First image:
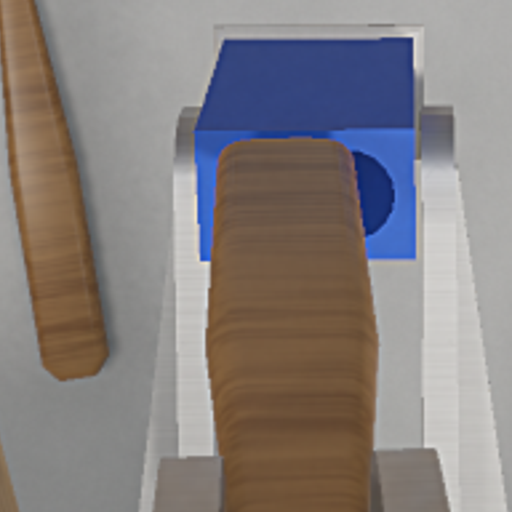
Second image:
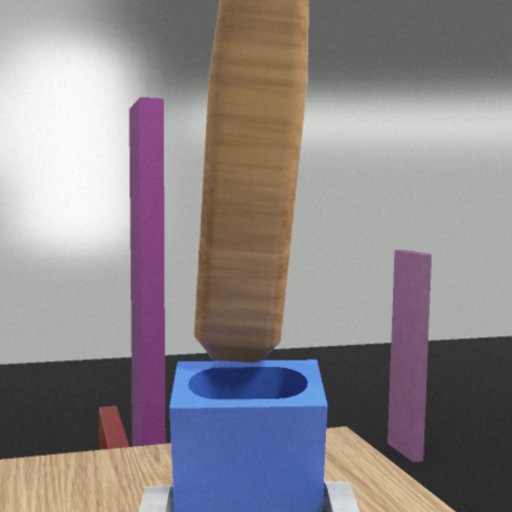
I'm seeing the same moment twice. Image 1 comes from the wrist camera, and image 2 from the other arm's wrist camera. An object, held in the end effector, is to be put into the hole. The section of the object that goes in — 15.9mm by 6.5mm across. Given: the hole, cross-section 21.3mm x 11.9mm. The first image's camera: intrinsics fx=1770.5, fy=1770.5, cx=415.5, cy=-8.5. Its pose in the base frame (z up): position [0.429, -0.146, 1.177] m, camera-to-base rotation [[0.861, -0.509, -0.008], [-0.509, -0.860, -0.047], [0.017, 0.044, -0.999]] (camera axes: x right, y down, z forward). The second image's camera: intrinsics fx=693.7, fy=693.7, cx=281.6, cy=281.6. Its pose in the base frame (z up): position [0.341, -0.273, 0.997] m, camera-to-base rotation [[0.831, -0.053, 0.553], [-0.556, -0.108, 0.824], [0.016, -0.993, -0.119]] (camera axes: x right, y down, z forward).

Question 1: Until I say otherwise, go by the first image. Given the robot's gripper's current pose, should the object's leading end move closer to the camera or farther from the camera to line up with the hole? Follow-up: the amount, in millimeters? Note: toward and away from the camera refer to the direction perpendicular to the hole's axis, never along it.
farther, 5.8 mm
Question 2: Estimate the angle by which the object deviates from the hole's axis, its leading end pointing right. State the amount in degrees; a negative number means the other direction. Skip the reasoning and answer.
-4.3
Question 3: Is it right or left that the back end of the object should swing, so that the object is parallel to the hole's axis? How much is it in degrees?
left, 4.3 deg
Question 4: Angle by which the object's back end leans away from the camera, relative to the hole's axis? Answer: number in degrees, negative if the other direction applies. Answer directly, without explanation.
-1.2
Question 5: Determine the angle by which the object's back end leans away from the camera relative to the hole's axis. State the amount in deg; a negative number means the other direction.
-1.2
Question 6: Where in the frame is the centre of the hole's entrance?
[306, 196]
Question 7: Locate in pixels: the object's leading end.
[285, 153]
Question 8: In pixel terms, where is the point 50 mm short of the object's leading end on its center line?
[292, 349]
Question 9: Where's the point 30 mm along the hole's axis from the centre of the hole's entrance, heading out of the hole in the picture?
[290, 308]
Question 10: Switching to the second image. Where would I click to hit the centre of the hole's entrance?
[248, 382]
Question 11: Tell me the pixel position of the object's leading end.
[235, 357]
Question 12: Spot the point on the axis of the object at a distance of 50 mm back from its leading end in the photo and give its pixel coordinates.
[258, 77]
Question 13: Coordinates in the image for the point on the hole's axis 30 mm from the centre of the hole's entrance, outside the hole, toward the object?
[248, 219]
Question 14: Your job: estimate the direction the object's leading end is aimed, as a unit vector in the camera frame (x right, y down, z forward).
[-0.10, 0.94, 0.34]
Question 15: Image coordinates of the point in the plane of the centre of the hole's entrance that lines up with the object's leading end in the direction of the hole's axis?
[235, 366]
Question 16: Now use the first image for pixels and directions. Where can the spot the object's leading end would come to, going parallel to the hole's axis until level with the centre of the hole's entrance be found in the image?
[286, 147]
